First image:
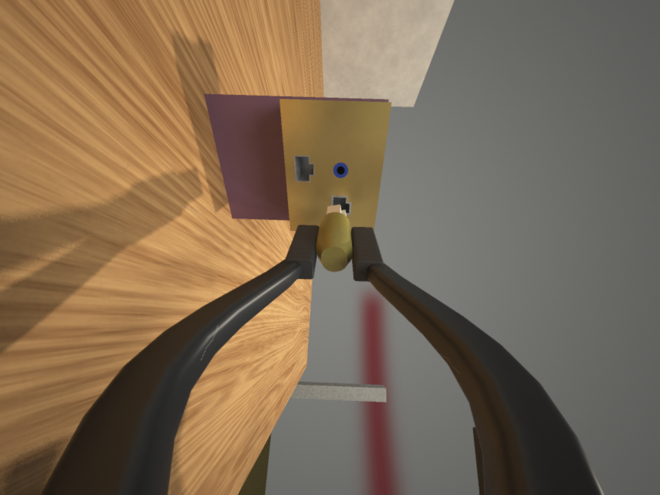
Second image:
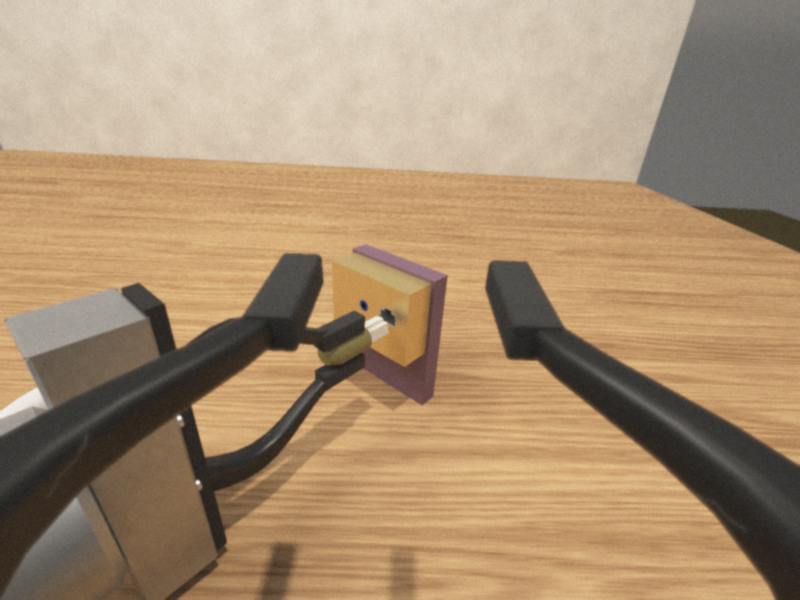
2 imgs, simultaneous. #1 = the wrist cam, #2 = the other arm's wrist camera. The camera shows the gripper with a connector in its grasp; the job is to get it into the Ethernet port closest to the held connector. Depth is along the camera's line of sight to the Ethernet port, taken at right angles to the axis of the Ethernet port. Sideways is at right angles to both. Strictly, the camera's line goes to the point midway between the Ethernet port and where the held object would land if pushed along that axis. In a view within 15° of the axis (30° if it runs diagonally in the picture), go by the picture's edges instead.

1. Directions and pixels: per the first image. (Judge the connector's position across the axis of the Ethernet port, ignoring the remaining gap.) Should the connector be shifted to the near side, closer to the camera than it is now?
Yes

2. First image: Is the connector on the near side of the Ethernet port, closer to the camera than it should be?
No

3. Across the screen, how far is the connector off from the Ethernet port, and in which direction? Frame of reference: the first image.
1.7 mm to the left

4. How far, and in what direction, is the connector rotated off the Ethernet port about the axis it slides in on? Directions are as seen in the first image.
11 degrees counterclockwise
